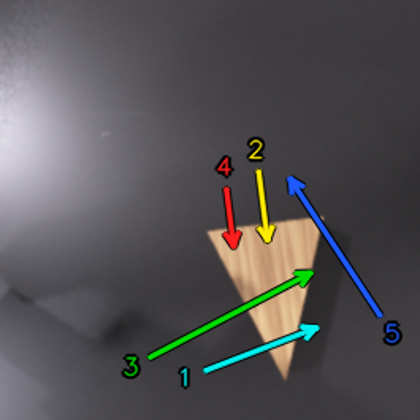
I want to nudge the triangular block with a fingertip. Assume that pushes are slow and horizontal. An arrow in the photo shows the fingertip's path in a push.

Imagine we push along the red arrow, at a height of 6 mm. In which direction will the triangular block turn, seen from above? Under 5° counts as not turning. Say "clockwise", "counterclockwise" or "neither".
counterclockwise
